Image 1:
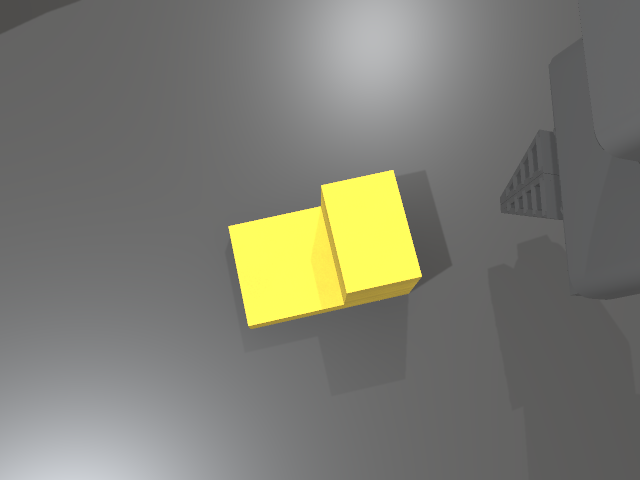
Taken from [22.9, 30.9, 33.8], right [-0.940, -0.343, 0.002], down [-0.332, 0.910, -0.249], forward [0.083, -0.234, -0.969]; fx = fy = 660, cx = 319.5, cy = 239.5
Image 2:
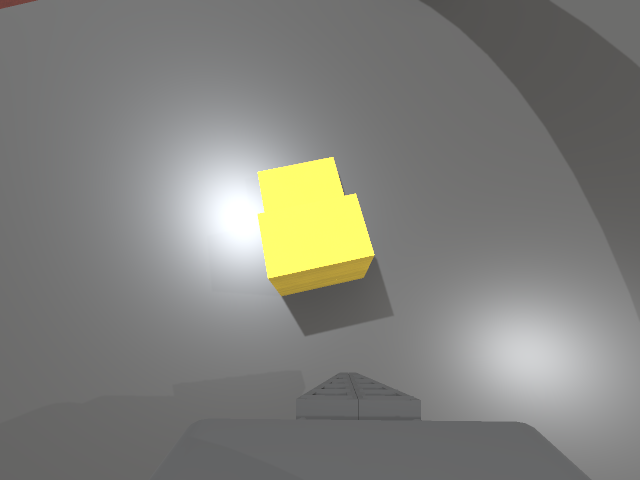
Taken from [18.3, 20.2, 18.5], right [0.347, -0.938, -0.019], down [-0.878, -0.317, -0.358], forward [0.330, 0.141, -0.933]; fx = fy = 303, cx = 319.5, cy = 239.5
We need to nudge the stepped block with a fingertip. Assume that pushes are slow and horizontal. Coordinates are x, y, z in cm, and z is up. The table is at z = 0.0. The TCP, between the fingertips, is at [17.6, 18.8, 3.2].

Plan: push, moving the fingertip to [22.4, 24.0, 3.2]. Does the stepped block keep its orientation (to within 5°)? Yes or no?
No

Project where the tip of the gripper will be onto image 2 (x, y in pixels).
[284, 252]

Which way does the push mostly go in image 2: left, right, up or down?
up

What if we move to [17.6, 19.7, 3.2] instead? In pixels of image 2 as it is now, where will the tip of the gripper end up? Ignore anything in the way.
[329, 374]
